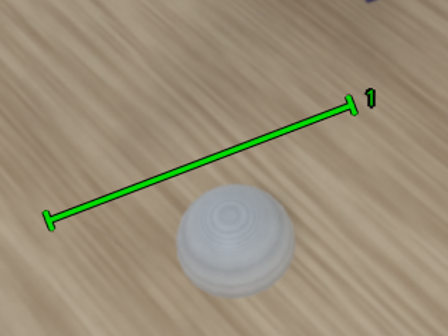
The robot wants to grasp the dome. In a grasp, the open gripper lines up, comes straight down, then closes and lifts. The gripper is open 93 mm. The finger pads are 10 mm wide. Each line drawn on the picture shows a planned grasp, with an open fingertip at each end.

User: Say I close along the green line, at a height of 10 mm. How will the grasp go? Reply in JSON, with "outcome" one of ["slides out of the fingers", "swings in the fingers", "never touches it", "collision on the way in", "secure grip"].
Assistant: {"outcome": "never touches it"}
